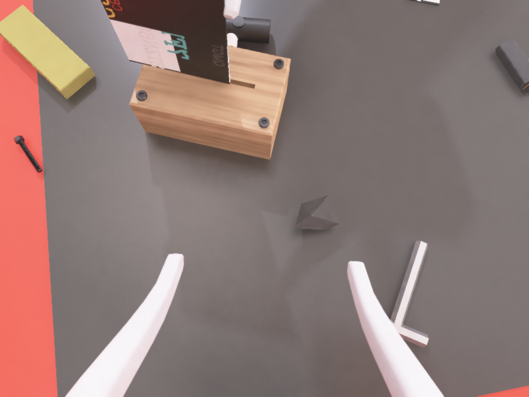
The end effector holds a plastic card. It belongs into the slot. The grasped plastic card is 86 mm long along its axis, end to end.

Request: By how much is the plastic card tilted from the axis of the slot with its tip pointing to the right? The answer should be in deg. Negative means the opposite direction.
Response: -1

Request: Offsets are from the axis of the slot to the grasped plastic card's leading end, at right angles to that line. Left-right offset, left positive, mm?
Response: 11.5 mm

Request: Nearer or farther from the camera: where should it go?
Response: nearer

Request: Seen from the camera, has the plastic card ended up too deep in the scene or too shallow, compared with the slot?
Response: Too deep

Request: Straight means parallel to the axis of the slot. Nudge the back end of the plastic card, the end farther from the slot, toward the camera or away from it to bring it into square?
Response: Away from it

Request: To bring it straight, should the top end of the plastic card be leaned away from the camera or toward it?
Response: Lean it 2 degrees away from the camera.

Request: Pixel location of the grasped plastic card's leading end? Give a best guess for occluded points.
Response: (179, 72)

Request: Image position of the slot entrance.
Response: (203, 75)

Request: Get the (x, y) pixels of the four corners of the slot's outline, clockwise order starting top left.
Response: (153, 62), (255, 84), (254, 88), (151, 66)

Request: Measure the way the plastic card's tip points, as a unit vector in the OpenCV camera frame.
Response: [-0.04, 0.23, 0.97]

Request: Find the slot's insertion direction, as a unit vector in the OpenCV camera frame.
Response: [-0.02, 0.26, 0.97]

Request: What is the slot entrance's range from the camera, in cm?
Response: 24.5 cm

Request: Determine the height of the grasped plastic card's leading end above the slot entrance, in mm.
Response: 1.0 mm

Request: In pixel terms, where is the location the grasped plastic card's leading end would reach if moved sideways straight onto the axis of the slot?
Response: (203, 74)

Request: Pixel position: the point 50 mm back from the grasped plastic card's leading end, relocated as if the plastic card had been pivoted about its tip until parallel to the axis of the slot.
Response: (160, 8)

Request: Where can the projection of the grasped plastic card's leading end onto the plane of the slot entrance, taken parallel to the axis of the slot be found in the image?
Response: (180, 73)

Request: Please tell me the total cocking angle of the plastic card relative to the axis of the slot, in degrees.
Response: 2°
